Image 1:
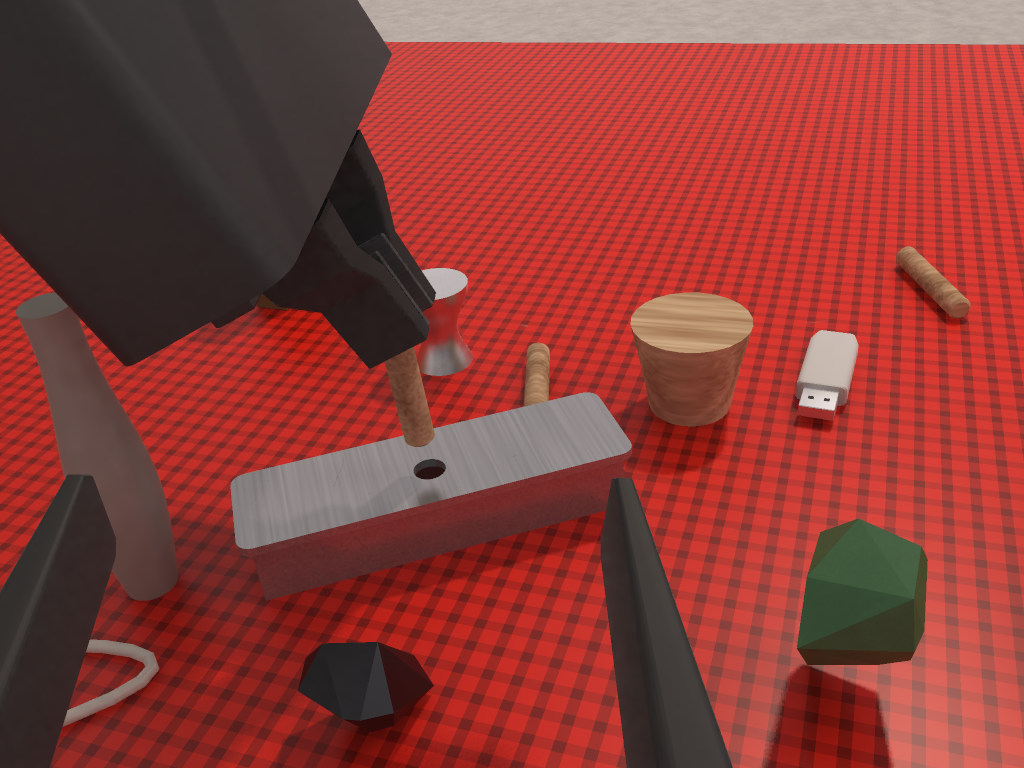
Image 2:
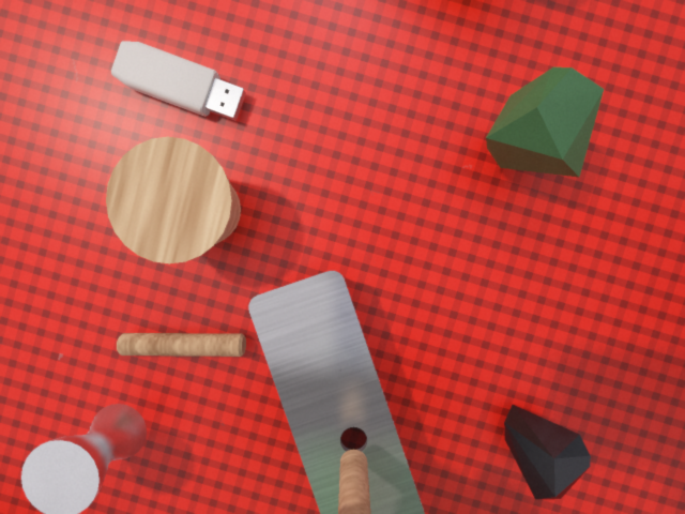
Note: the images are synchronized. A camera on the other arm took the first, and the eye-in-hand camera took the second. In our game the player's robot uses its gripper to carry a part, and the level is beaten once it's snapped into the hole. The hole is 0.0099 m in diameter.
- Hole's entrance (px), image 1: (429, 469)
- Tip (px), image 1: (420, 440)
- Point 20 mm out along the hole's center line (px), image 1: (420, 415)
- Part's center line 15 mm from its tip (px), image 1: (410, 398)
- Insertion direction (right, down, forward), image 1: [0.08, 0.83, 0.55]
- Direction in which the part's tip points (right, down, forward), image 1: [0.15, 0.83, 0.54]
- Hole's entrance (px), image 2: (353, 440)
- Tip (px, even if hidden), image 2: (353, 460)
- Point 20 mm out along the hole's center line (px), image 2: (354, 471)
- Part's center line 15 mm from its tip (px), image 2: (354, 490)
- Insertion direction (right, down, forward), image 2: [0.01, -0.04, 1.00]
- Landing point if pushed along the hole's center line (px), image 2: (353, 443)
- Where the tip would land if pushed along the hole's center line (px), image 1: (425, 469)

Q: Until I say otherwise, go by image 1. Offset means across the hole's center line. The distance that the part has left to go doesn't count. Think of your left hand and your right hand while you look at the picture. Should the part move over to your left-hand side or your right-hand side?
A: It should move over to the right-hand side.

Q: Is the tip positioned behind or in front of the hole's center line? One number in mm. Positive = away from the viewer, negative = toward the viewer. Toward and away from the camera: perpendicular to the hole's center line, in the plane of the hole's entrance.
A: 0.3

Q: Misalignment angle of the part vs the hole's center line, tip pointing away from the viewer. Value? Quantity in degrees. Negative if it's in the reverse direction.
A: -0.8

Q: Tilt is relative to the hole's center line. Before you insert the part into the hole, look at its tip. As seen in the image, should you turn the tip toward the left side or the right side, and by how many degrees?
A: The left side, 3.8 degrees
